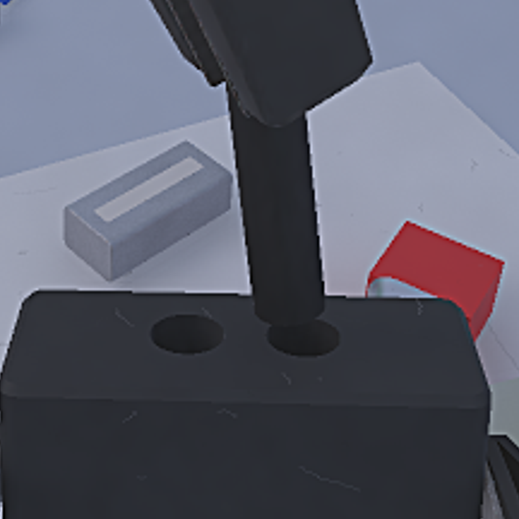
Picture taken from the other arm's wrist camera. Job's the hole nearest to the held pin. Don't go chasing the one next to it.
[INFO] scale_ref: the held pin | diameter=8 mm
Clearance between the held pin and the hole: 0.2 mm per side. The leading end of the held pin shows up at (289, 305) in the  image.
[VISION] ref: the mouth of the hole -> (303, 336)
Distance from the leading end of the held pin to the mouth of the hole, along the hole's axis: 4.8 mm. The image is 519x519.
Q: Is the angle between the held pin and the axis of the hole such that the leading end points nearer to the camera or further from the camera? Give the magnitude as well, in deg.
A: Further, 2 degrees
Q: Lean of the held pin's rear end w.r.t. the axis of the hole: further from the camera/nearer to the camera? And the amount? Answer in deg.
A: Nearer, 2 degrees
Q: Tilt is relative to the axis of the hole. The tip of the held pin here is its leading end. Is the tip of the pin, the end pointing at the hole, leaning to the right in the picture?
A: Yes
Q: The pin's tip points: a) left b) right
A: b
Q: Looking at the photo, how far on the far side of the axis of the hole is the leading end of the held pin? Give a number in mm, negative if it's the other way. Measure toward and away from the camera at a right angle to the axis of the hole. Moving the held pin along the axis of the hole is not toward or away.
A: -2
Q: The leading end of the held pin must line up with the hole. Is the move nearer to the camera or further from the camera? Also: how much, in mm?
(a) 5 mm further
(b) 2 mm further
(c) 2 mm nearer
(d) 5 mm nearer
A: b
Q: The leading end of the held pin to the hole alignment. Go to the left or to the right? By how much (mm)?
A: Right, 2 mm
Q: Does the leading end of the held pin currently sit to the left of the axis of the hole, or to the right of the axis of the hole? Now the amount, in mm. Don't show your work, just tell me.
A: Left, 2 mm
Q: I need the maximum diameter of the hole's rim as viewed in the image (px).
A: 75 px
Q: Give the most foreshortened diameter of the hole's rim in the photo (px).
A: 40 px
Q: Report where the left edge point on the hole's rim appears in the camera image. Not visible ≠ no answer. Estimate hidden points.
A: (266, 334)
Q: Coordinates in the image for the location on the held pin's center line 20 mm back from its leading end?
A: (270, 140)
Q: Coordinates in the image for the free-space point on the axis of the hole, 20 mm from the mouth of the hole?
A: (309, 172)
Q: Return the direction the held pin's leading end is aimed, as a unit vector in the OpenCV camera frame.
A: [0.12, 0.94, 0.32]
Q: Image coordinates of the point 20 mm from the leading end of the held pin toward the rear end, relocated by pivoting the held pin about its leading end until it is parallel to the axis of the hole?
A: (295, 136)
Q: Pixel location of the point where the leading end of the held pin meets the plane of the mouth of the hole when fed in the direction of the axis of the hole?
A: (288, 344)
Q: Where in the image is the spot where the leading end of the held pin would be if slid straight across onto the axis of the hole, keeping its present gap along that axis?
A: (304, 298)
